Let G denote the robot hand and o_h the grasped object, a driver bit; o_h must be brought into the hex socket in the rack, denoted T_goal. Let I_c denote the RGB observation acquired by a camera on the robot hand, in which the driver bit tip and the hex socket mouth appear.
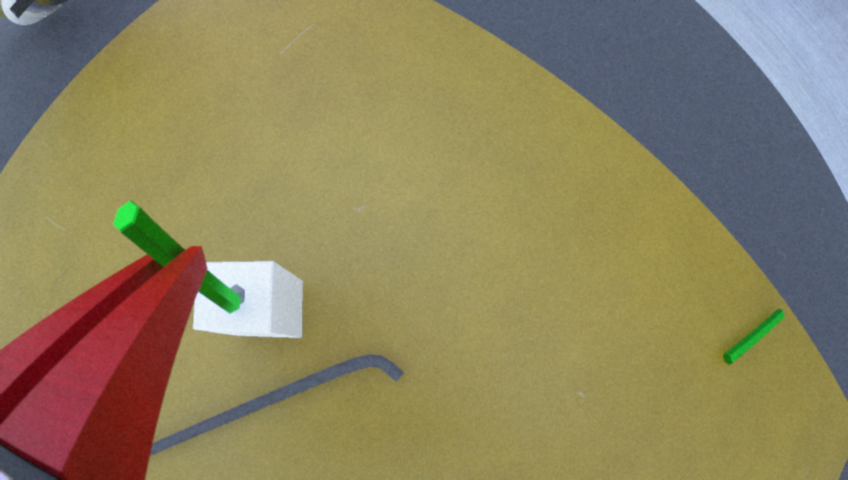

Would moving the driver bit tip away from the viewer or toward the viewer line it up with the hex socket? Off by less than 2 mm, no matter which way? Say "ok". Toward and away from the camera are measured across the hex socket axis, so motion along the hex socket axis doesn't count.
ok
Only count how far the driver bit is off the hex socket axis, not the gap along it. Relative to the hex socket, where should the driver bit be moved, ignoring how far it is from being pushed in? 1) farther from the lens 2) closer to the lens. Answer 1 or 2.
1
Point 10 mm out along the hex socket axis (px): (219, 289)
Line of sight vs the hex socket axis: 28°
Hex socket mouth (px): (235, 295)
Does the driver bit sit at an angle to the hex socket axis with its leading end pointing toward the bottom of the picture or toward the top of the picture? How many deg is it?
Down, 10°
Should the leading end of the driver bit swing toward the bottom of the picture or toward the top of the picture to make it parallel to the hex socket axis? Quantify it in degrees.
Up, 10°
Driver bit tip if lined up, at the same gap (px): (232, 294)
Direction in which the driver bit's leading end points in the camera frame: [-0.02, 0.46, 0.89]
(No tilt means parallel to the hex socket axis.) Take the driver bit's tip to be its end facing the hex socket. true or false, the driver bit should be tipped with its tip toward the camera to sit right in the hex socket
false
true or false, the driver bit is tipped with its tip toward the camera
true
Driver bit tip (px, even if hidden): (232, 303)
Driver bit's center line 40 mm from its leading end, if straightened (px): (144, 273)
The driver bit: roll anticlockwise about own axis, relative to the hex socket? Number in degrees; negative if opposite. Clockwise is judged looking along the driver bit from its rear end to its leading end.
0
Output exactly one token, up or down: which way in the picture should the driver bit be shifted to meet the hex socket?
up
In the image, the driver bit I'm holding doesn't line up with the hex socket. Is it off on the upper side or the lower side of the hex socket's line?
lower
